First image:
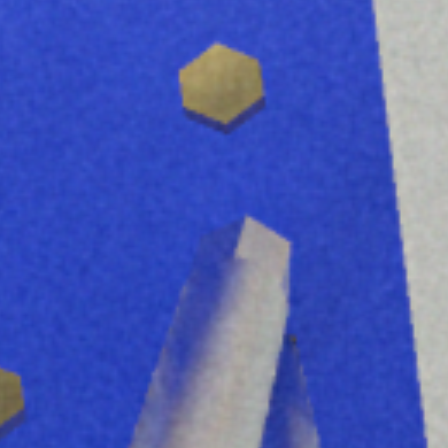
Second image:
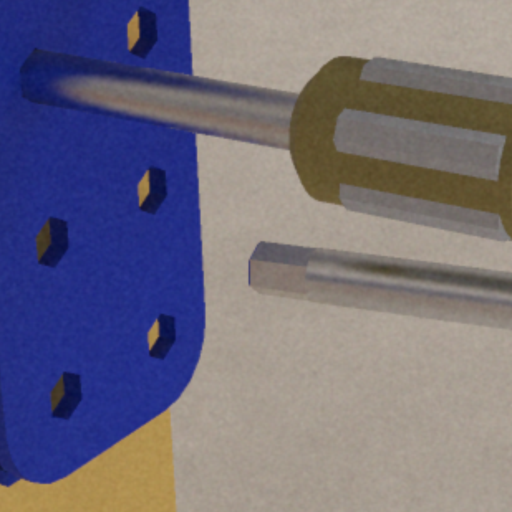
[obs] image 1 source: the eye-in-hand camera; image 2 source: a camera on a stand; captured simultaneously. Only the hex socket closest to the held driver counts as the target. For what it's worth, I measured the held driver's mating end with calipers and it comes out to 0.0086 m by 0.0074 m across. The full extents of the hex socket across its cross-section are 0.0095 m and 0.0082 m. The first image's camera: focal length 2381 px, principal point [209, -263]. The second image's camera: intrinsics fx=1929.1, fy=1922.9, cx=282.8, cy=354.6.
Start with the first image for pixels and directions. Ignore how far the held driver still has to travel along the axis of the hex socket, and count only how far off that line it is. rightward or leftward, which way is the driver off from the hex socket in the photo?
leftward

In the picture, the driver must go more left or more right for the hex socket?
More right

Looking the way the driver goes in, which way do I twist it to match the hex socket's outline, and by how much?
Counterclockwise, 8.8°

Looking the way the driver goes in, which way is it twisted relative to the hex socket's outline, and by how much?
Clockwise, 8.8°

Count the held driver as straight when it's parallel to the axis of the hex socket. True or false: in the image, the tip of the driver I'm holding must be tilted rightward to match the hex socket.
False

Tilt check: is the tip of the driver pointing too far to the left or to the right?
right

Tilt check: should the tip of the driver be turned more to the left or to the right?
left

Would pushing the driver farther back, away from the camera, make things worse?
Yes

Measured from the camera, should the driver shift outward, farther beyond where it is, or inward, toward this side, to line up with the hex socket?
Inward

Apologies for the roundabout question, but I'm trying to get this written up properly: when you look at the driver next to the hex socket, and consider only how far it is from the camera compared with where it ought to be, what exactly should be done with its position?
Move it closer to the camera
